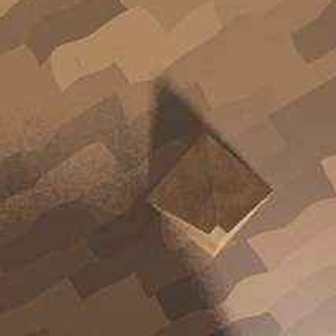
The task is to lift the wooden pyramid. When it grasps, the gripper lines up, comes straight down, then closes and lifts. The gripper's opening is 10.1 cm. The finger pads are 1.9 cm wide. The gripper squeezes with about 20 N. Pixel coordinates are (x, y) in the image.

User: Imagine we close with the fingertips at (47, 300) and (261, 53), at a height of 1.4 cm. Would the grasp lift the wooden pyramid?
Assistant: No
